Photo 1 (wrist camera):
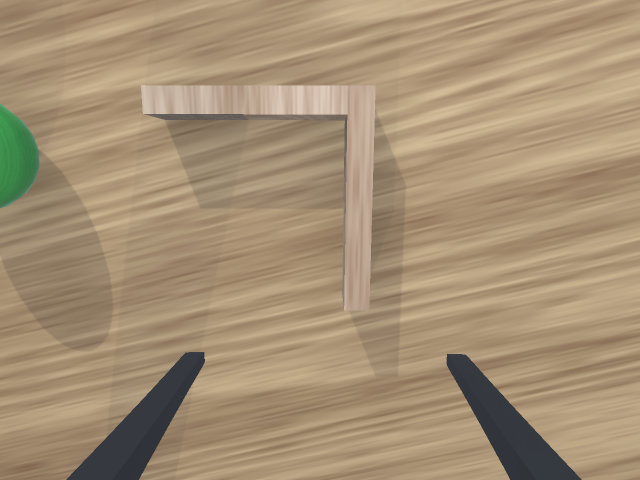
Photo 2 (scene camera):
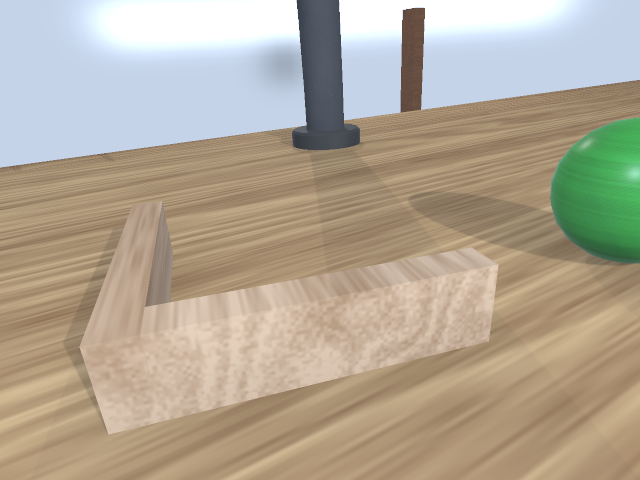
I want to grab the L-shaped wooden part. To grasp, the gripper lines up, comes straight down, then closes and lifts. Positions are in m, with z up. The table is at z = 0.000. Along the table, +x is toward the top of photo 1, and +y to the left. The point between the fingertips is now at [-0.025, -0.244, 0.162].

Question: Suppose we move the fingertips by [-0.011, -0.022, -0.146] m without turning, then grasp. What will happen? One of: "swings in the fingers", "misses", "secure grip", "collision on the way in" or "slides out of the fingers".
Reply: secure grip

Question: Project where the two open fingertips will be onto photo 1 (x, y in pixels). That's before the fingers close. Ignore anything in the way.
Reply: [298, 273] and [415, 273]

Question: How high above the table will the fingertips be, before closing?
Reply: 0.016 m
